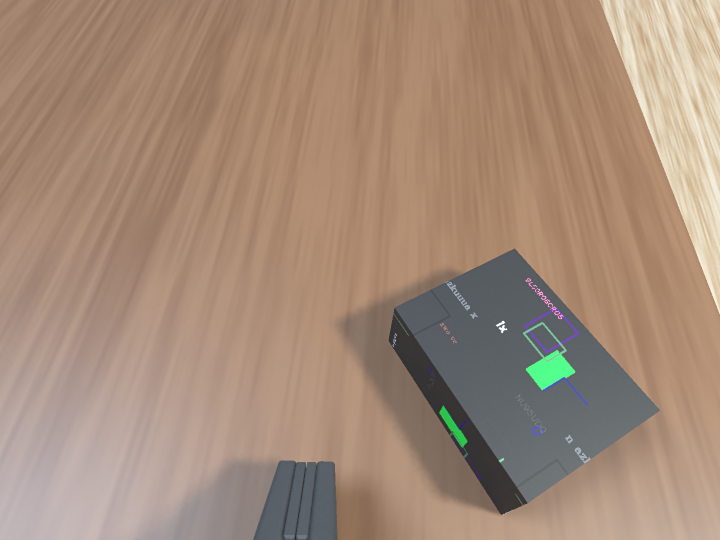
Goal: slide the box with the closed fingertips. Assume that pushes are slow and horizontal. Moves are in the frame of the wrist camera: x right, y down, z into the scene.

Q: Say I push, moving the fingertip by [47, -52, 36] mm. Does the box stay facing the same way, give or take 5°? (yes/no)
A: no

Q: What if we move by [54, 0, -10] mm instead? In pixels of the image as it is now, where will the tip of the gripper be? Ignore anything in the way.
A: [527, 502]

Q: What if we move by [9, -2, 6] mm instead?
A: [342, 469]

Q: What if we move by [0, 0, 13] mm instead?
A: [311, 466]
